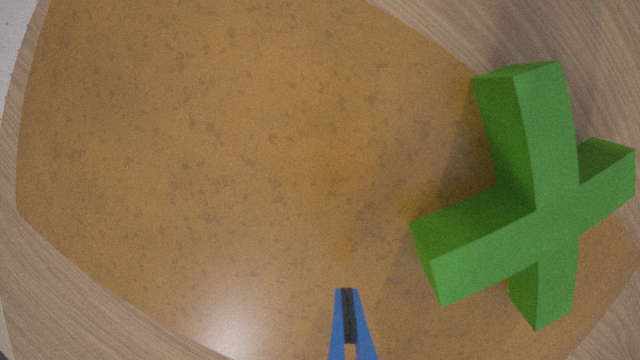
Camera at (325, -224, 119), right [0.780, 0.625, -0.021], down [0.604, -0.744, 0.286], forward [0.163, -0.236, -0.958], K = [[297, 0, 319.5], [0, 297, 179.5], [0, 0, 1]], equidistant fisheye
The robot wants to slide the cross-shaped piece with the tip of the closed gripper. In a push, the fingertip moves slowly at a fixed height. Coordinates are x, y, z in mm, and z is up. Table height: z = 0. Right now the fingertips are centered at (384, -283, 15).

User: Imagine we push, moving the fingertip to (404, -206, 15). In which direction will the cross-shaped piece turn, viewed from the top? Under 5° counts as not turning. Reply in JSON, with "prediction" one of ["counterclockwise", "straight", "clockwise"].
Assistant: {"prediction": "clockwise"}

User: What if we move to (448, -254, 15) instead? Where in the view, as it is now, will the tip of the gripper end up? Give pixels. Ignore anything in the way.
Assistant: (475, 312)

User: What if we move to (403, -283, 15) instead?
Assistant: (377, 312)
